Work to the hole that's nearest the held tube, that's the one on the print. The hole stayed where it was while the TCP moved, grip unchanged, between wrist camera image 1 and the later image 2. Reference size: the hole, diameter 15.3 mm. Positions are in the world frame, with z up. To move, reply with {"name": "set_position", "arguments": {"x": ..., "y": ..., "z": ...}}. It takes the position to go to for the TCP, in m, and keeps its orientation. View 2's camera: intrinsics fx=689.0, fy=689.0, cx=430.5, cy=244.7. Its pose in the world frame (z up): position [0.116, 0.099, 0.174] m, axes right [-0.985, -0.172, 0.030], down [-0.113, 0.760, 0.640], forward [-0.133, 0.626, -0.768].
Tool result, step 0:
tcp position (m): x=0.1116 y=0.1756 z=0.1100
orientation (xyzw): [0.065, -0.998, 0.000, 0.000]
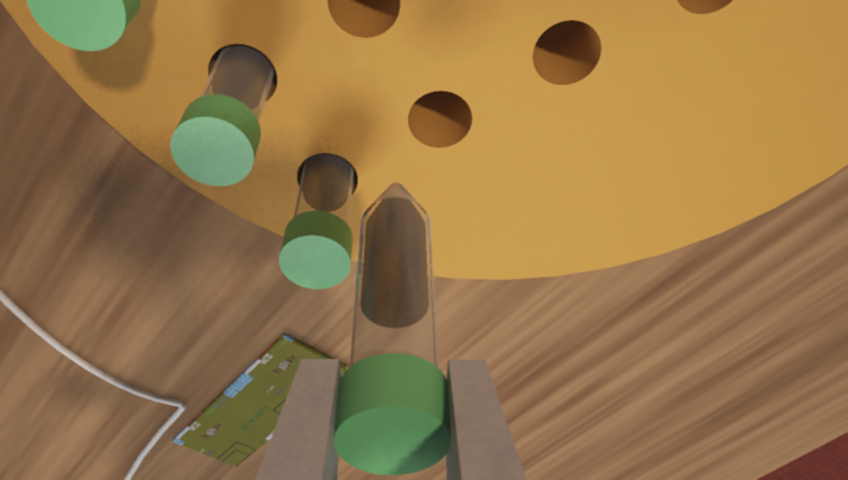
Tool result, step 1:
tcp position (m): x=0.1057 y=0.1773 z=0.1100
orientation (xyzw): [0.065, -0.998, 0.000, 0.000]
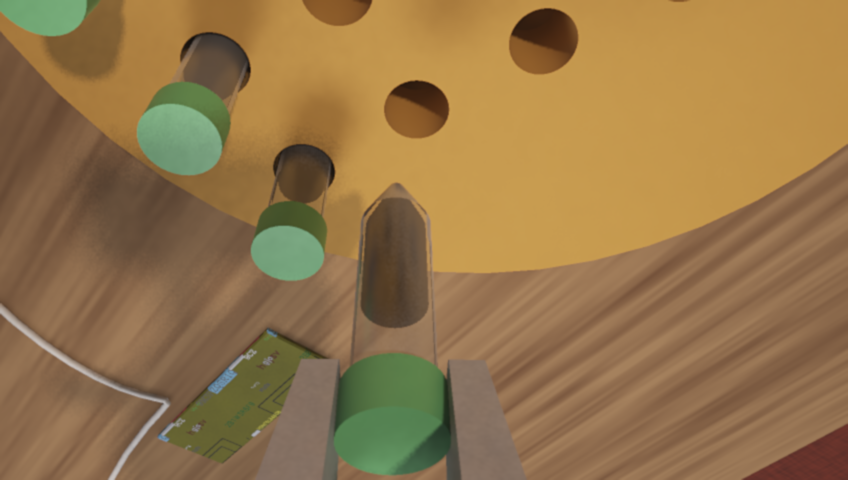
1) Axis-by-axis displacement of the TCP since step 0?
x=-0.0059 y=0.0017 z=0.0000

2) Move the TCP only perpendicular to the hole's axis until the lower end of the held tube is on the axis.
{"name": "set_position", "arguments": {"x": 0.1011, "y": 0.1782, "z": 0.1100}}

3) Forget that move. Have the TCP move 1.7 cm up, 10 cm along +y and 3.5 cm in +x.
{"name": "set_position", "arguments": {"x": 0.1407, "y": 0.2773, "z": 0.1270}}
